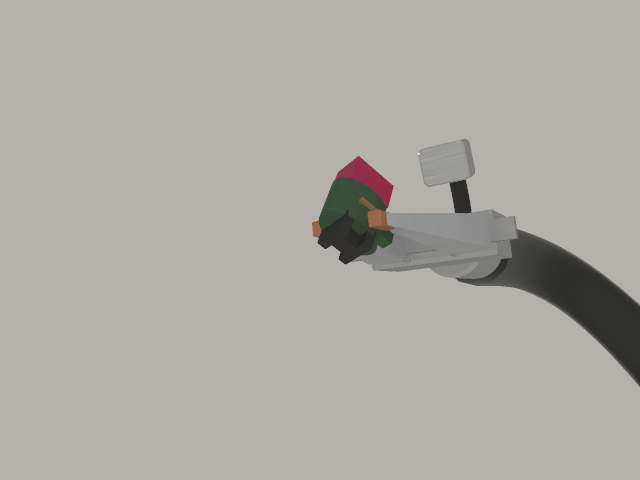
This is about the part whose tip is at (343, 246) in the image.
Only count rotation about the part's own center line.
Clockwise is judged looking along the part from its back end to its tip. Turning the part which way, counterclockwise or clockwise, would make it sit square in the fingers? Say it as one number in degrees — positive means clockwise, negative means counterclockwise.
-24
